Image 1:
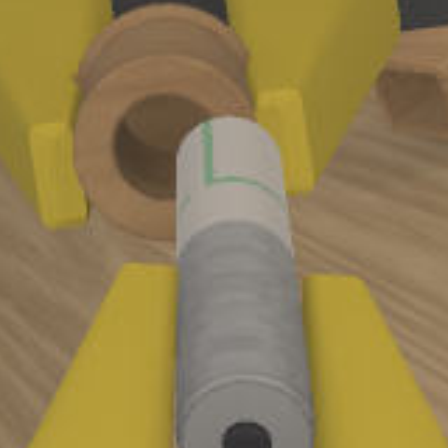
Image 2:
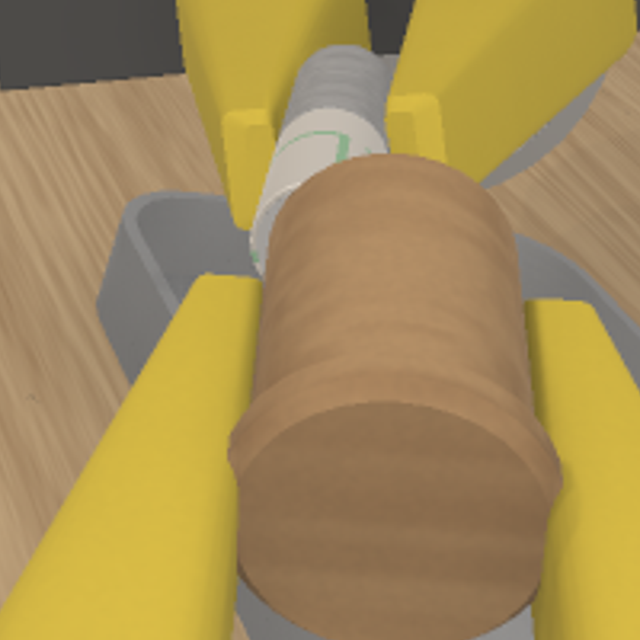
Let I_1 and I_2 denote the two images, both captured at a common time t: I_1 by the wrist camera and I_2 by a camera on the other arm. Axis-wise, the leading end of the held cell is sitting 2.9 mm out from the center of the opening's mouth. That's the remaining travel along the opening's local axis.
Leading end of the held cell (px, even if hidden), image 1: (228, 162)
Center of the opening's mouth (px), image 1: (166, 149)
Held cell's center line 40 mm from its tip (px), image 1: (244, 406)
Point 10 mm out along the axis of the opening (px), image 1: (166, 172)
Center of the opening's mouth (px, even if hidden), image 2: (391, 257)
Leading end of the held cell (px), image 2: (314, 246)
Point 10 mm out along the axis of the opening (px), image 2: (392, 186)
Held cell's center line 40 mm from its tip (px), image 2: (342, 103)
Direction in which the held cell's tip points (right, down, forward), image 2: [-0.12, 0.15, -0.98]
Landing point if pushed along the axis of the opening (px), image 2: (313, 267)
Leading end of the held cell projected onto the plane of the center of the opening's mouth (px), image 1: (227, 155)
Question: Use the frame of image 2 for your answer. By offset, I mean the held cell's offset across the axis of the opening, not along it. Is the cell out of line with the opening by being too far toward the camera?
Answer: No
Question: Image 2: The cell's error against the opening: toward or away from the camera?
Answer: Away
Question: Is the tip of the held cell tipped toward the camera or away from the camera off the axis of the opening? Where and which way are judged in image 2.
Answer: Toward
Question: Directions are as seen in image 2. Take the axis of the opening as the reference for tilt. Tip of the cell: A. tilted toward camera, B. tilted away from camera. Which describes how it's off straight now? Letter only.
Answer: A
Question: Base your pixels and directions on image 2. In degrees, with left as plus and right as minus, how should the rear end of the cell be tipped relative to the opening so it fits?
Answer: +2°
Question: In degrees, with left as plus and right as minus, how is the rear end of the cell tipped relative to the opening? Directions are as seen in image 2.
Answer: -2°
